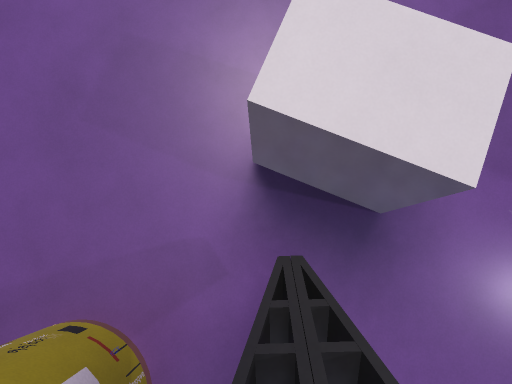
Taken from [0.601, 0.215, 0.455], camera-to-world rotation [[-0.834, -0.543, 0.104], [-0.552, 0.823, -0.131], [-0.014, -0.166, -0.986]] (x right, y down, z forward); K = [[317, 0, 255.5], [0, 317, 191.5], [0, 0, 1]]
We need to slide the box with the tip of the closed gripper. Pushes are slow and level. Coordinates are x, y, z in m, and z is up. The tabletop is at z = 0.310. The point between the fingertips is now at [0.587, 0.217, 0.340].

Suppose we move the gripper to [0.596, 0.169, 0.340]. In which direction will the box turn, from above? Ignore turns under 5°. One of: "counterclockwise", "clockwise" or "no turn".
no turn

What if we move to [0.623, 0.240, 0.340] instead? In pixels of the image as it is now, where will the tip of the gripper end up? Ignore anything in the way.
[168, 272]

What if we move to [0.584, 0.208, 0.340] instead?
[311, 256]
